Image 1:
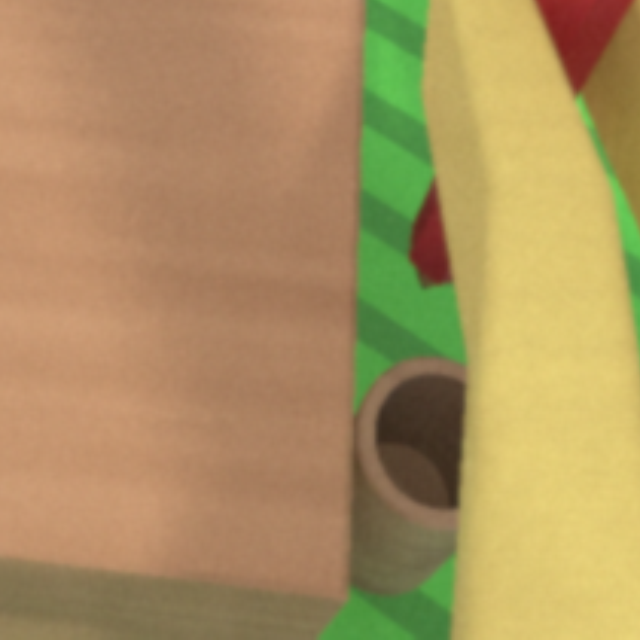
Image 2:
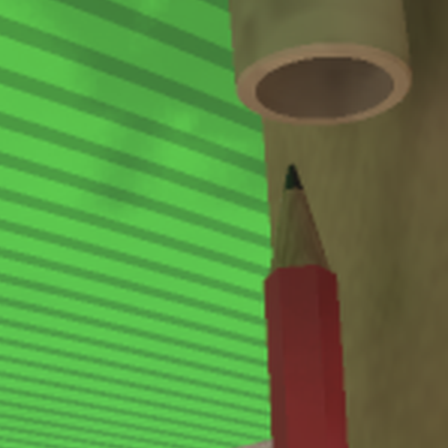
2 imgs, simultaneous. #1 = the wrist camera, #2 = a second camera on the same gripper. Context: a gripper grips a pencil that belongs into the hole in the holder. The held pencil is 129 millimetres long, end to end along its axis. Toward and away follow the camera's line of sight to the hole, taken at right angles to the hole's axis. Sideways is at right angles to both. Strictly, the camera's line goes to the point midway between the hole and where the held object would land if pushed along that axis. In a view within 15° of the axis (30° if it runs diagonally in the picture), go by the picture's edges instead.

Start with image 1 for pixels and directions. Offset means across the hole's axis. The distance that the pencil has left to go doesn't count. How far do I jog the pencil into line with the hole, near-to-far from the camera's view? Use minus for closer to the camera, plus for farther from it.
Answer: -11.9 mm
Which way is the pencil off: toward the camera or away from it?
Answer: Away from the camera, 11.9 mm.
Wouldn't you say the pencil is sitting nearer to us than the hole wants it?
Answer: No
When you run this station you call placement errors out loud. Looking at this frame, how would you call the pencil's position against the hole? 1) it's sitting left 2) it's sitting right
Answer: 1
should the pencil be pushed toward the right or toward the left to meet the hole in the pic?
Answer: toward the right
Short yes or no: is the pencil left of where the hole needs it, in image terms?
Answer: Yes
